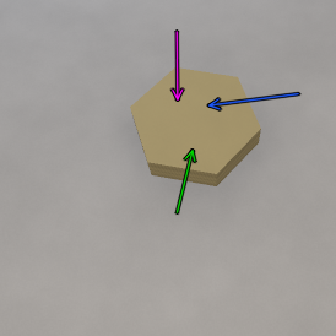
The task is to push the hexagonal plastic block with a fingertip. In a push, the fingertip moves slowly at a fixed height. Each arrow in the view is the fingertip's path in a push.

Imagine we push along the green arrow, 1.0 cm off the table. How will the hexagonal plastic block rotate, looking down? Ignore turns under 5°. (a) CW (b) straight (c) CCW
b
